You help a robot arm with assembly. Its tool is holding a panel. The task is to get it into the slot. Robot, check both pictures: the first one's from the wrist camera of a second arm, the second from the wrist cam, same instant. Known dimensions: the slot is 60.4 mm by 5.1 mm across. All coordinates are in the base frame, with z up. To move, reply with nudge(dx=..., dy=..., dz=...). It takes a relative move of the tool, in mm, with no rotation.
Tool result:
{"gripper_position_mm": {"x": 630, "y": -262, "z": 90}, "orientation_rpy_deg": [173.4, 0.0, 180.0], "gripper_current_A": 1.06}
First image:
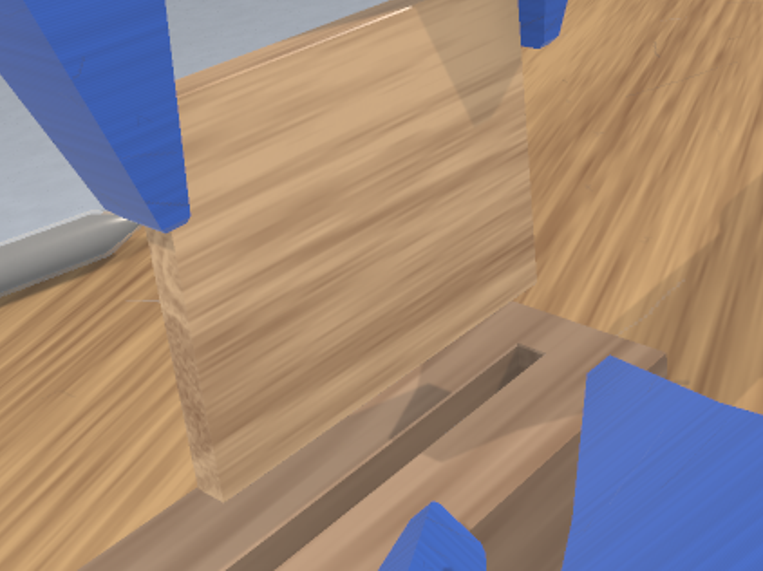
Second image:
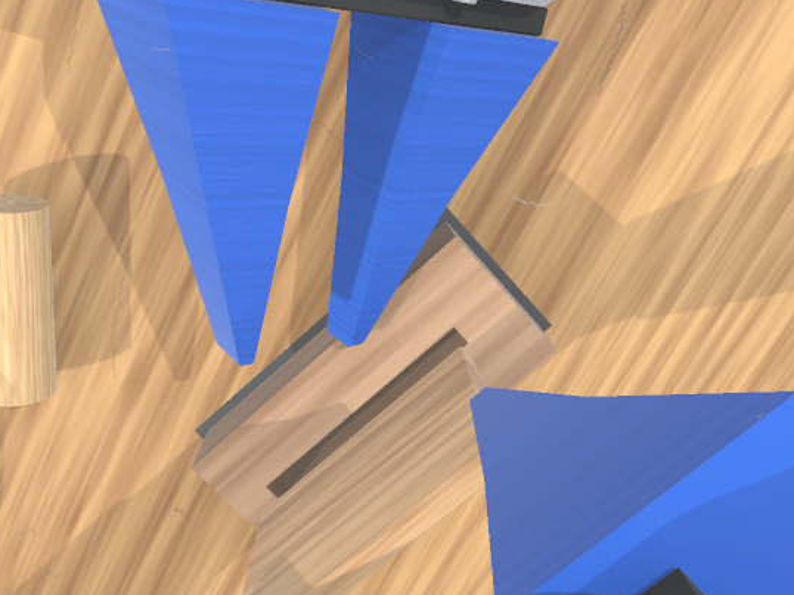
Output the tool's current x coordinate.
630
